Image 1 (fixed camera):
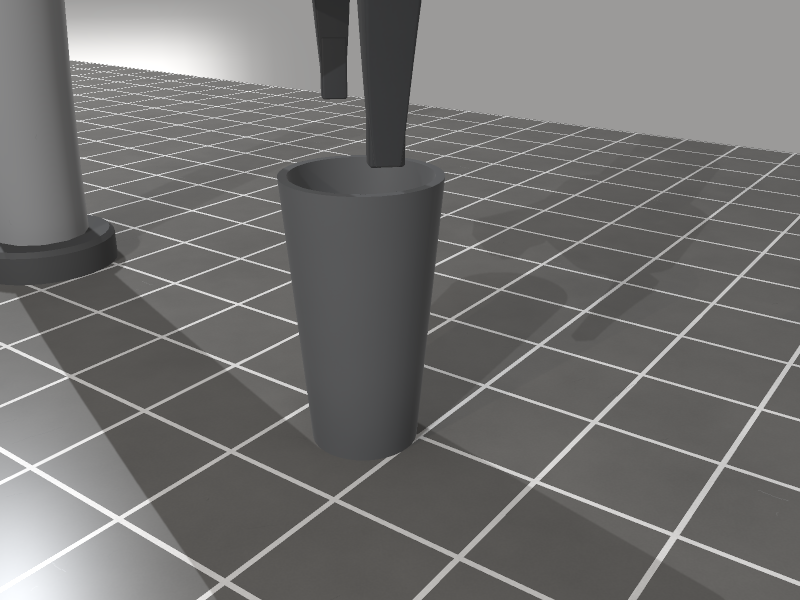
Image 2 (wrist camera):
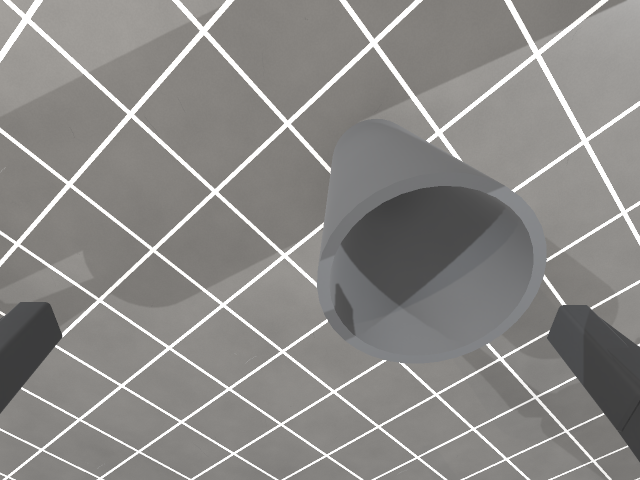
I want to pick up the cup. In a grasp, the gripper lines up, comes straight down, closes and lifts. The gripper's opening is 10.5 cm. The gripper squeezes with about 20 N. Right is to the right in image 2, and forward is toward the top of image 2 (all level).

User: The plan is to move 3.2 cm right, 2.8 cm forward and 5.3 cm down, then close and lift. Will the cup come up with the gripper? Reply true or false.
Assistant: false
